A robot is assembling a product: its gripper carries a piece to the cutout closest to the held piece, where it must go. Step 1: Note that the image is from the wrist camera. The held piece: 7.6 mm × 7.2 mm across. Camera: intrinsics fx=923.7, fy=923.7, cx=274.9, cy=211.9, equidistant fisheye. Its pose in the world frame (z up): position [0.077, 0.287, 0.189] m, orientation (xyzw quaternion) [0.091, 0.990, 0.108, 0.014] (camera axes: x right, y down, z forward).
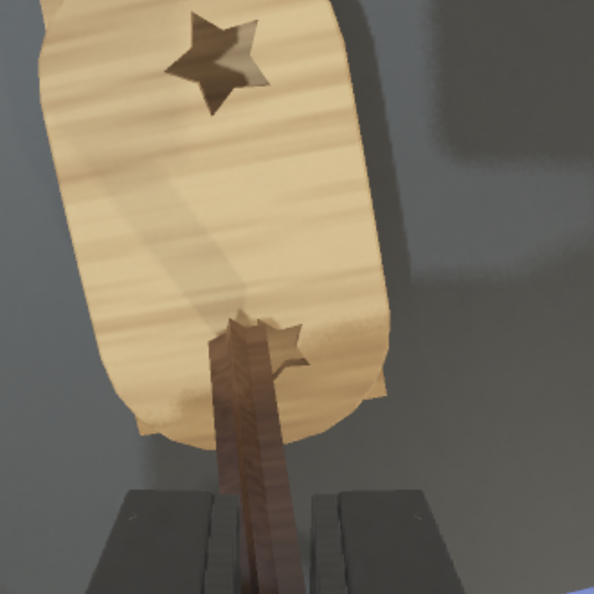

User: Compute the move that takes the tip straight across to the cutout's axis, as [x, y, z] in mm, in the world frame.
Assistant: [-4.0, 3.2, 0.0]

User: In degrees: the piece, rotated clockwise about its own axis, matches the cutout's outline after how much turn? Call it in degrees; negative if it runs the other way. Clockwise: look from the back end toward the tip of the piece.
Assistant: -11

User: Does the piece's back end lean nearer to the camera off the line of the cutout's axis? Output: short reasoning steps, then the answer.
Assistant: Tip at [239, 340]
30 mm back along its center line: [261, 530]
If it were straight, that would be at [225, 448]
The difference has a component of 89.3 px further from the camera
At about 8.65 px/mm, that's 89.3 / 8.65 = 10.3 mm
Its back end leans asin(10.3 / 30) = 20° that way, so its tip points nearer to the camera
=> No

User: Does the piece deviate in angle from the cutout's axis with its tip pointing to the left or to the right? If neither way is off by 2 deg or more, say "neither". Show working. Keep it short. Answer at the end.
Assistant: Tip at [239, 340]
30 mm back along its center line: [261, 530]
If it were straight, that would be at [225, 448]
The difference has a component of 41.7 px to the right
At about 10.12 px/mm, that's 41.7 / 10.12 = 4.1 mm
Its back end leans asin(4.1 / 30) = 8° that way, so its tip points to the left
=> Left

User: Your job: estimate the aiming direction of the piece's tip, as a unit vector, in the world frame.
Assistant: [0.05, -0.37, -0.93]

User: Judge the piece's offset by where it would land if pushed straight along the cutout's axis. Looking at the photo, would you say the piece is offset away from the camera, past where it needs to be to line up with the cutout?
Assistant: No

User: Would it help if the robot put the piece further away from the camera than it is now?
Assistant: Yes

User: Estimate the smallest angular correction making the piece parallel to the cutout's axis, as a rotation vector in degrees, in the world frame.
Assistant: [22, 3, 0]

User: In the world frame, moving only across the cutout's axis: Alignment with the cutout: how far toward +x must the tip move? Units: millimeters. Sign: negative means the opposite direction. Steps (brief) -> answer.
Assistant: Move to the right ≈ 4.7 mm, along [-0.97, 0.25, 0.00]
Move further from the camera ≈ 2.1 mm, along [0.25, 0.97, 0.00]
x: 4.7 × -0.97 + 2.1 × 0.25 = -4.0 mm
=> -4.0

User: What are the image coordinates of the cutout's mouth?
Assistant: [275, 349]

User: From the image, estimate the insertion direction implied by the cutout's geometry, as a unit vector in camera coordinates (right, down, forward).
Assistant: [0.01, -0.22, 0.98]

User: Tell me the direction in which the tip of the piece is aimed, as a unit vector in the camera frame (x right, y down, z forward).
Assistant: [-0.10, -0.55, 0.83]

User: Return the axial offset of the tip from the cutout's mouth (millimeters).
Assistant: 2.9

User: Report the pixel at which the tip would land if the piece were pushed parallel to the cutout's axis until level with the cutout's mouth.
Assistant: [240, 332]

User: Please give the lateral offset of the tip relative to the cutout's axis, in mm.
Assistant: 5.2

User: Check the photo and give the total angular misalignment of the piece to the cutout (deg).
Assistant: 22
